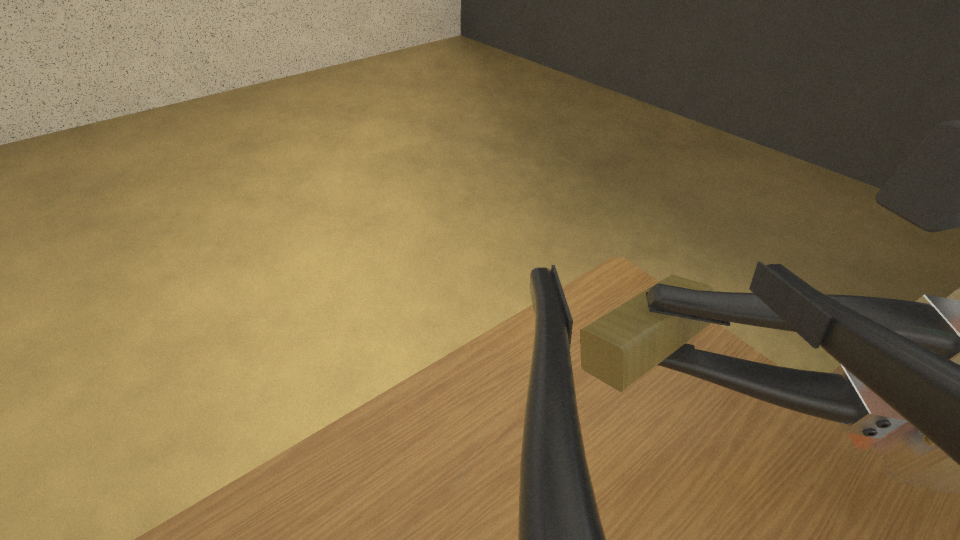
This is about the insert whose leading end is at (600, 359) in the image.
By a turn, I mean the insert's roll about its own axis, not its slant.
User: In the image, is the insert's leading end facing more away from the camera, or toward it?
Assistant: Toward
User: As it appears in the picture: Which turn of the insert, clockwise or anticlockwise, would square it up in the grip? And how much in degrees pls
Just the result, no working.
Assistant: Clockwise, 23 degrees
